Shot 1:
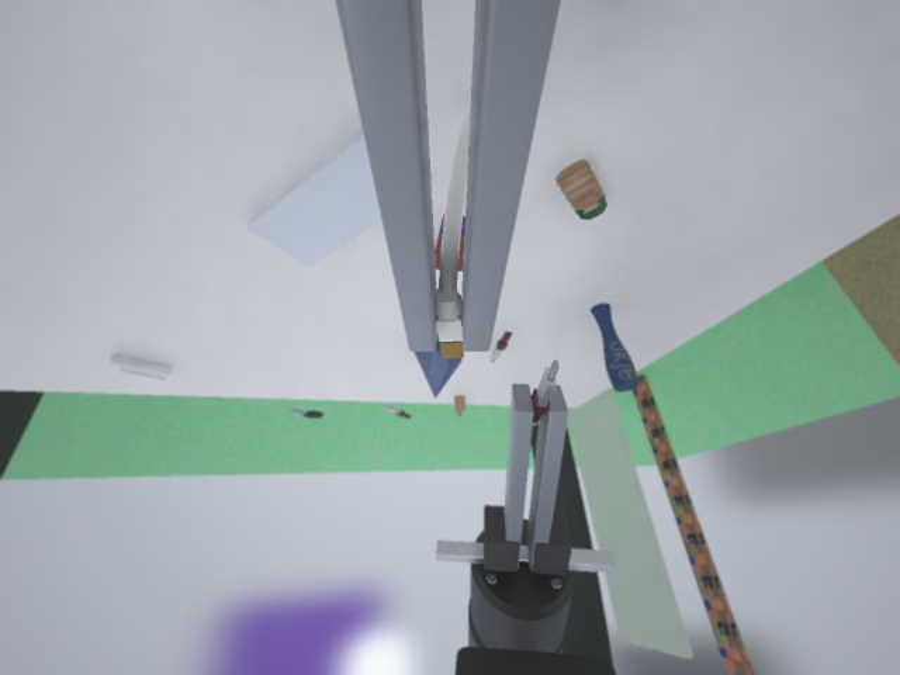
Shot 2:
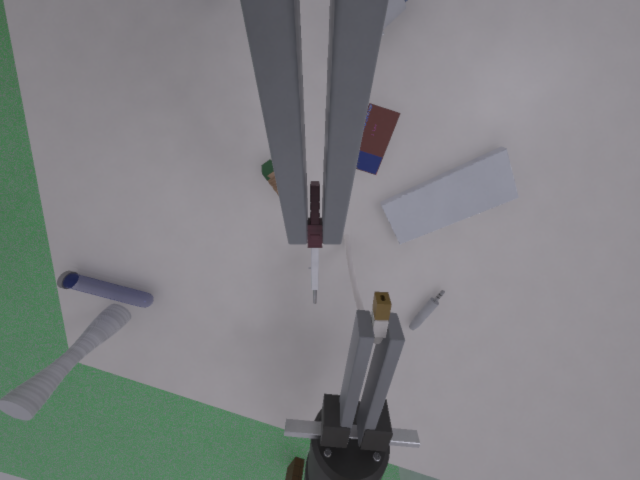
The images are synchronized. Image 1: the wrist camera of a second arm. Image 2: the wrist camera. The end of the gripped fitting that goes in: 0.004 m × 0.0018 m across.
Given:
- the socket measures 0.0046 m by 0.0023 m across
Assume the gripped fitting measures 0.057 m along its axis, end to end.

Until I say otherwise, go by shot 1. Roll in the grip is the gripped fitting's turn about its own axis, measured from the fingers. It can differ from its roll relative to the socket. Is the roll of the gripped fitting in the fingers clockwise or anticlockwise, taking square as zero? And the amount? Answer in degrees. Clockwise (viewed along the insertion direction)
Can't tell exactly from this view: probably between 12° clockwise and 20° anticlockwise. I'd look again from closer, or from another side.
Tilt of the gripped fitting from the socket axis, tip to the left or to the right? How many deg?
0°
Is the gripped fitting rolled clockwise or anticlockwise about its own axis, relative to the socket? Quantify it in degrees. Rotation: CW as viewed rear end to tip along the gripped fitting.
Hard to tell from this view: somewhere between 15° clockwise and 17° anticlockwise. I'd look again from closer, or from another side.
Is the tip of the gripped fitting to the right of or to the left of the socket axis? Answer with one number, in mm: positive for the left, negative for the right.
-34.4
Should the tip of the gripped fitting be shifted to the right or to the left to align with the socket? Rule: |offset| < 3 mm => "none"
left
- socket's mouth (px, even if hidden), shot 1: (453, 345)
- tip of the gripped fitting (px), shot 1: (556, 364)
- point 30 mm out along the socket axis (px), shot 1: (457, 380)
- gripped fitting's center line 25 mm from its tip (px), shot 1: (544, 391)
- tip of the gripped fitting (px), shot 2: (314, 301)
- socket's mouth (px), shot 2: (382, 297)
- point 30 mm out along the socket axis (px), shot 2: (391, 245)
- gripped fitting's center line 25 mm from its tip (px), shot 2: (314, 256)
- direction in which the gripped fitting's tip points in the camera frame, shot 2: [-0.01, 0.88, 0.48]
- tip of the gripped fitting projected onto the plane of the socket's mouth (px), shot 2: (314, 305)
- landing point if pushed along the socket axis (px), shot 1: (557, 361)
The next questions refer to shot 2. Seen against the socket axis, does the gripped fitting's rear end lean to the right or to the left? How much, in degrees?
0°
